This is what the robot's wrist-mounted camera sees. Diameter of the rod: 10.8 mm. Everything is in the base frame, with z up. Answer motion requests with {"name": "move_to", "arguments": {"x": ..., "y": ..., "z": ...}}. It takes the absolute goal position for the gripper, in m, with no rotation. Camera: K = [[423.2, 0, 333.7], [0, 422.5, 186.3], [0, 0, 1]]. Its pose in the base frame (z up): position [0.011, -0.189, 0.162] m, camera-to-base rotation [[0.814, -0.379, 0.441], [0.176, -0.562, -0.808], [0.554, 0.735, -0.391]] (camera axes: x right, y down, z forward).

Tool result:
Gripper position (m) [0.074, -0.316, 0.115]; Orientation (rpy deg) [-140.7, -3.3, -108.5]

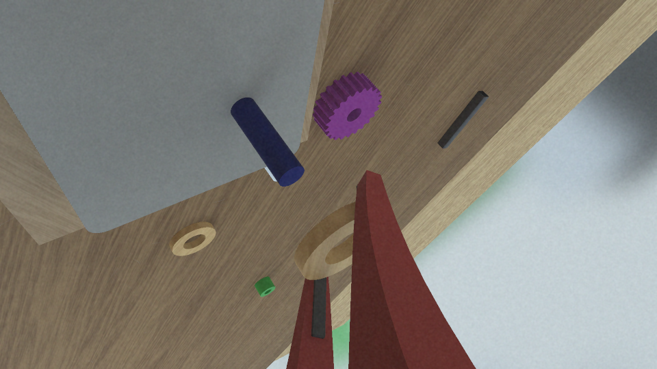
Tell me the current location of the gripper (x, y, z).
[0.074, -0.316, 0.115]
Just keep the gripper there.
{"name": "move_to", "arguments": {"x": 0.074, "y": -0.316, "z": 0.115}}
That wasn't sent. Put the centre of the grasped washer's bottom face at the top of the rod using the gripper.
{"name": "move_to", "arguments": {"x": 0.072, "y": -0.315, "z": 0.087}}
